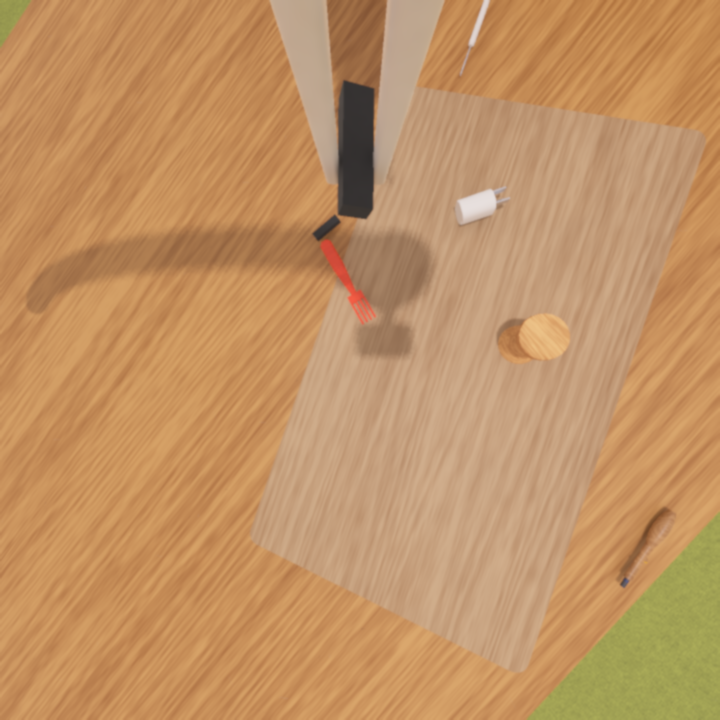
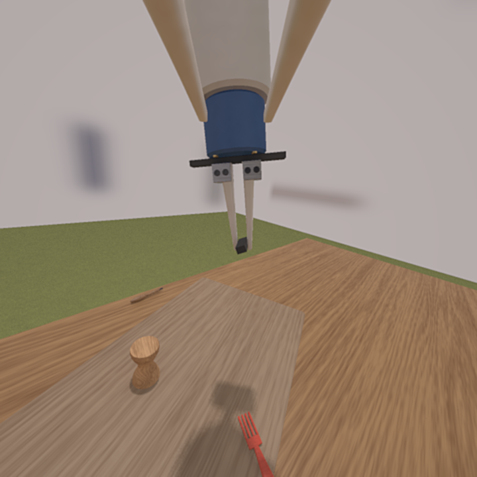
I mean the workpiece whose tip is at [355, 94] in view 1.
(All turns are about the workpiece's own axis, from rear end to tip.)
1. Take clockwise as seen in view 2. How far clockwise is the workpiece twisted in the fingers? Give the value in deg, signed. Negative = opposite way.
-15
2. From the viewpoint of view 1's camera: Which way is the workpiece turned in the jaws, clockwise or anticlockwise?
Clockwise
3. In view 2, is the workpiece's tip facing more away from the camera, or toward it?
Toward
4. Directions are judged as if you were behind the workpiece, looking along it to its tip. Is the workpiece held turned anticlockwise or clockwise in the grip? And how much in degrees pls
15 degrees clockwise
